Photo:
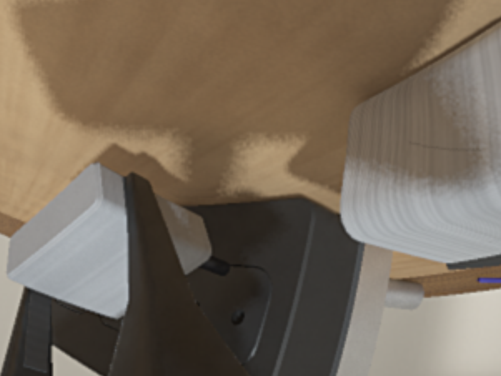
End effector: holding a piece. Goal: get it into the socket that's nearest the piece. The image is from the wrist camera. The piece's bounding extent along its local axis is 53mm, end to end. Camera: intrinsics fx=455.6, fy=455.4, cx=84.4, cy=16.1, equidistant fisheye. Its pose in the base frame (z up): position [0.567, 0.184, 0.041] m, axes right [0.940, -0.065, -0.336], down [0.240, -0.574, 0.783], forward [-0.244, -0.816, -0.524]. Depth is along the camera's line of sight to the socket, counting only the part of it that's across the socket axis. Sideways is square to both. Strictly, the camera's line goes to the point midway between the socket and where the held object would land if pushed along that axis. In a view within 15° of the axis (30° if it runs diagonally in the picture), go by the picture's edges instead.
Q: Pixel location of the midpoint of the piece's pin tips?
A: (200, 286)
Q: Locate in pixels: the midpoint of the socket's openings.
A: (214, 312)
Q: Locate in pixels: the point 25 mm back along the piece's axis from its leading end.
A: (136, 262)
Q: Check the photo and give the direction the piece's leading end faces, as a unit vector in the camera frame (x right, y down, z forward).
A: [0.78, 0.56, 0.27]
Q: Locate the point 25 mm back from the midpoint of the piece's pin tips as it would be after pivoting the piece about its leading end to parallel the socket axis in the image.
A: (132, 264)
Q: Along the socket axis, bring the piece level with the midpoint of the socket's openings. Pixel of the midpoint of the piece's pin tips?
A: (220, 292)
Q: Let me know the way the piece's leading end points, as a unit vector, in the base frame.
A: [0.81, -0.59, 0.03]
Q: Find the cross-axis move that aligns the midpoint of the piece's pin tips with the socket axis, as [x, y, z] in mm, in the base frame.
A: [0.1, 0.2, 6.6]
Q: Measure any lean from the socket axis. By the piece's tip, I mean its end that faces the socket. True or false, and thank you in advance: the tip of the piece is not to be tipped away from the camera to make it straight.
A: True
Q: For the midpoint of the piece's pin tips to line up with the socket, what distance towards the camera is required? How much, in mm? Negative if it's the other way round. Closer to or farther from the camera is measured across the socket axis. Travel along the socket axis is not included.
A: +0.6
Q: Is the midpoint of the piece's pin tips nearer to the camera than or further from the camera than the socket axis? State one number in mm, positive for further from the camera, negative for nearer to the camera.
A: +0.6
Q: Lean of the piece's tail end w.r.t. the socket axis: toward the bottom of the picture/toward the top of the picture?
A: Up
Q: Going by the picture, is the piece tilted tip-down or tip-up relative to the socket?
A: tip-down
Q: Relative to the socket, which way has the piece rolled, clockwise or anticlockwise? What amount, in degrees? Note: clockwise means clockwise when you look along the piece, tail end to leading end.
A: Anticlockwise, 39 deg
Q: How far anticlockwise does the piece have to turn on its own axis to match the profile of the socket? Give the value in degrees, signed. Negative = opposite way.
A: -39
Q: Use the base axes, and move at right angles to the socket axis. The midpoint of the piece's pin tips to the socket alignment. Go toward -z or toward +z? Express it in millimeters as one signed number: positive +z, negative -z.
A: +6.6
